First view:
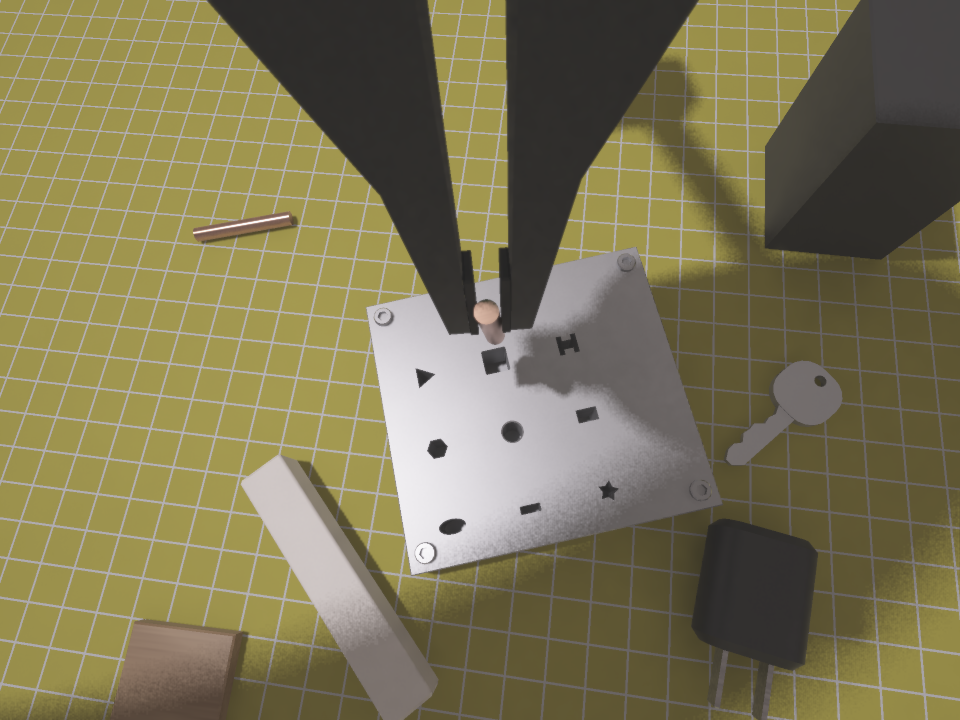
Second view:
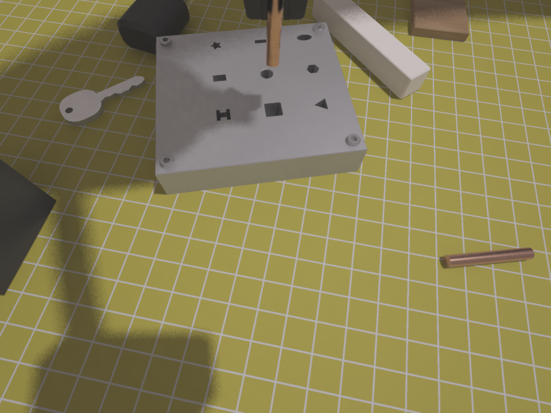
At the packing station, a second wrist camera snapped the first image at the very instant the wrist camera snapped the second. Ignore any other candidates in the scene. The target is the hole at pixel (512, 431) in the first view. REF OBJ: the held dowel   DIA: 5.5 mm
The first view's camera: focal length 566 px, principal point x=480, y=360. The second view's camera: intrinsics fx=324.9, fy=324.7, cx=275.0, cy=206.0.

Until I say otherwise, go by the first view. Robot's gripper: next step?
Tilt the held dowel's rear end 12 deg up in the image, pivoting on its tip. Shift the held dowel 4.4 mm right and 22.8 mm down in the image. Then slide it straight in.
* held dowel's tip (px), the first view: x=495, y=335
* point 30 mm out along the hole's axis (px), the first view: x=512, y=412
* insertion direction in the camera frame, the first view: [0.06, 0.29, 0.96]
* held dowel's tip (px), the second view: x=272, y=63
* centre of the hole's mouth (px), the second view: x=266, y=73
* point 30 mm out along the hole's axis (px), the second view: x=265, y=17
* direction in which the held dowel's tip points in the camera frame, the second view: [-0.05, 0.60, 0.80]
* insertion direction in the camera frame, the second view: [-0.01, 0.42, 0.91]
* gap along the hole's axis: 26.4 mm
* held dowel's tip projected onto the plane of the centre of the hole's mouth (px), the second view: x=272, y=108
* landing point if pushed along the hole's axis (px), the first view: x=497, y=362

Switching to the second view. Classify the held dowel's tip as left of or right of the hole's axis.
right

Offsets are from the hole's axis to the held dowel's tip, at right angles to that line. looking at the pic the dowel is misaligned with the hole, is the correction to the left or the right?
to the left

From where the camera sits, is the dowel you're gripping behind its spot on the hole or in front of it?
In front

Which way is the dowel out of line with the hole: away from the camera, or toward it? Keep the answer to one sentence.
It is out of line toward the camera.
